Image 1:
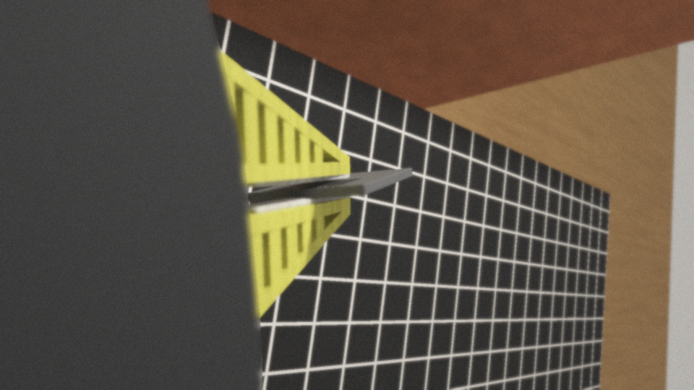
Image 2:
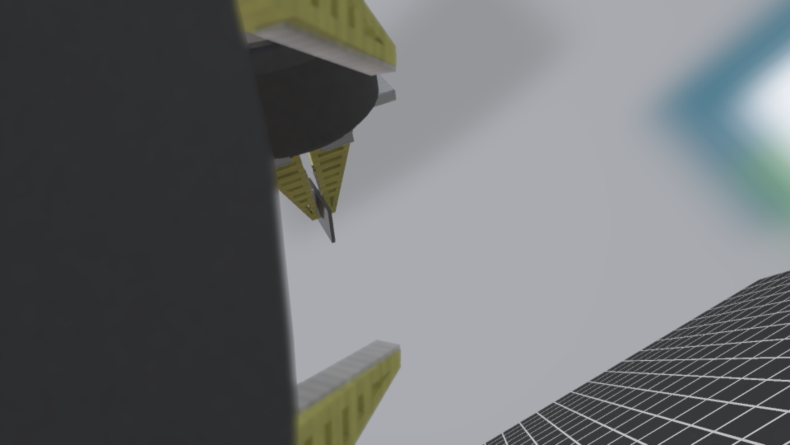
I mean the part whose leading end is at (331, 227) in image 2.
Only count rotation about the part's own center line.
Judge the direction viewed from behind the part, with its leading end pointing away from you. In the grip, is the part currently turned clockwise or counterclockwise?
counterclockwise
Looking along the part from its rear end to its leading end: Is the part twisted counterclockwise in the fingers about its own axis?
yes
